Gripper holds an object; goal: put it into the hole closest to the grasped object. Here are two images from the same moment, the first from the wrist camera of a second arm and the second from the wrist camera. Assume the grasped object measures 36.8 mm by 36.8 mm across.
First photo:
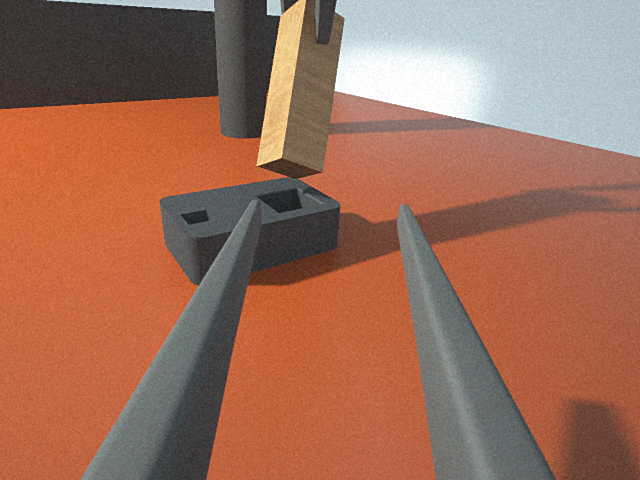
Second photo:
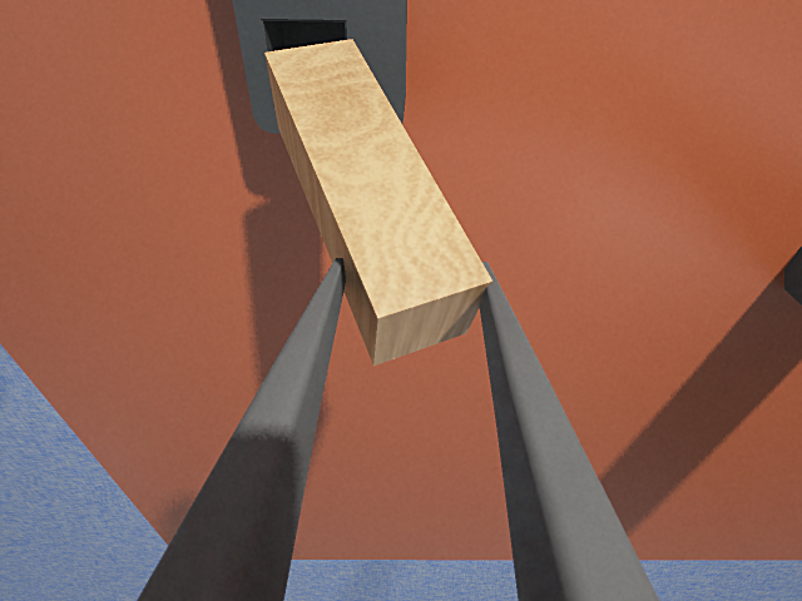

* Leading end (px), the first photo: (289, 169)
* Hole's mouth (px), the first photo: (288, 199)
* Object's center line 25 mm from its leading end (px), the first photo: (294, 137)
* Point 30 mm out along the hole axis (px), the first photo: (289, 161)
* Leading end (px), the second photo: (313, 86)
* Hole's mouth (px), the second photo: (307, 67)
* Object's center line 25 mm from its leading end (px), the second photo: (331, 123)
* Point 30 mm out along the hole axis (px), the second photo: (293, 81)
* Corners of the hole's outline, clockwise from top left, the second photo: (262, 21), (344, 22), (349, 109), (275, 107)
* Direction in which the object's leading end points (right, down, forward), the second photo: [-0.38, -0.82, 0.43]
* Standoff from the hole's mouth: 21.5 mm
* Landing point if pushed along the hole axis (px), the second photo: (321, 75)
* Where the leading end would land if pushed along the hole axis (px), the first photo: (288, 195)

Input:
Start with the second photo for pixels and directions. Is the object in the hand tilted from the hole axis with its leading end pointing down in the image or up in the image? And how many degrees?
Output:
23 degrees up

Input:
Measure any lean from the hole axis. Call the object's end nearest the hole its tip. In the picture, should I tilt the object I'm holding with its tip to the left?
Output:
No

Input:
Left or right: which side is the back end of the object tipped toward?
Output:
Right

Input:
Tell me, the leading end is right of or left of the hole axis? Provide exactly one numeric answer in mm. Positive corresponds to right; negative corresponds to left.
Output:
6.2

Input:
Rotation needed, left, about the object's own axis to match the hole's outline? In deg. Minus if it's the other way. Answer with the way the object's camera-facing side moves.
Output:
0

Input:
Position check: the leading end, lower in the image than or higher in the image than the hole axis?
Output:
Lower

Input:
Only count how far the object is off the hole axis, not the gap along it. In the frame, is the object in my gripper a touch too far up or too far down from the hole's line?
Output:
down
